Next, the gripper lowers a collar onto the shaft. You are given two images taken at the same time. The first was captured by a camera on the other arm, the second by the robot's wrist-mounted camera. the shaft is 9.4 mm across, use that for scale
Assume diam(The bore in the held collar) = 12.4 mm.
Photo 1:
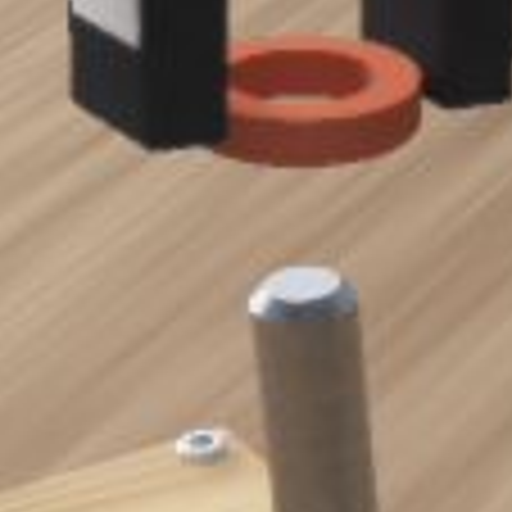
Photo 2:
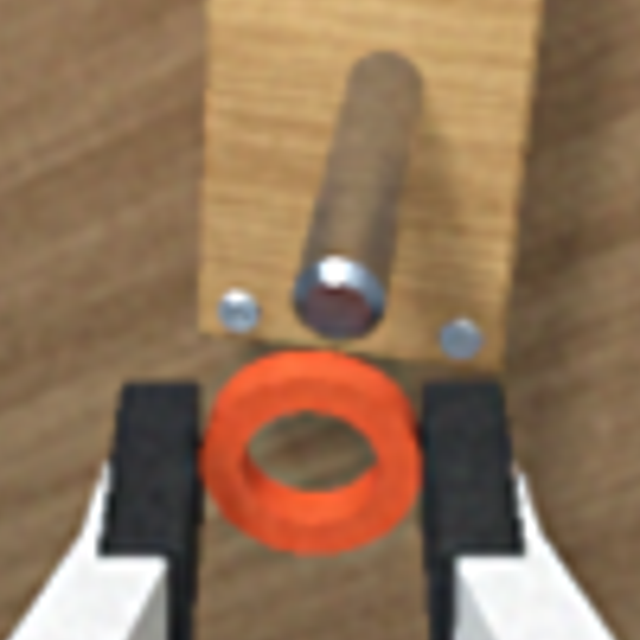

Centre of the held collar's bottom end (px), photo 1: [301, 123]
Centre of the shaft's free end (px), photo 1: [301, 283]
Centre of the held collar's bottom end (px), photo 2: [313, 438]
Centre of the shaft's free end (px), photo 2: [336, 310]
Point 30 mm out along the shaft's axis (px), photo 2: [292, 511]
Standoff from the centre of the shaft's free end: 15.9 mm
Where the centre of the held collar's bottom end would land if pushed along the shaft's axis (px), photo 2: [335, 337]
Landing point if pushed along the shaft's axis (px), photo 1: [319, 297]
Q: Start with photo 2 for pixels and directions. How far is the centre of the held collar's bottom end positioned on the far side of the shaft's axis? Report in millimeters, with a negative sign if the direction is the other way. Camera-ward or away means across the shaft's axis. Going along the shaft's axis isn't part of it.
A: 3.2
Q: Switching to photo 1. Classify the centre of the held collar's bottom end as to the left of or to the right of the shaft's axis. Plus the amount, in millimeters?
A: Right, 1.3 mm
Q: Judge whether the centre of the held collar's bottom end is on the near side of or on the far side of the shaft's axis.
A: Near side
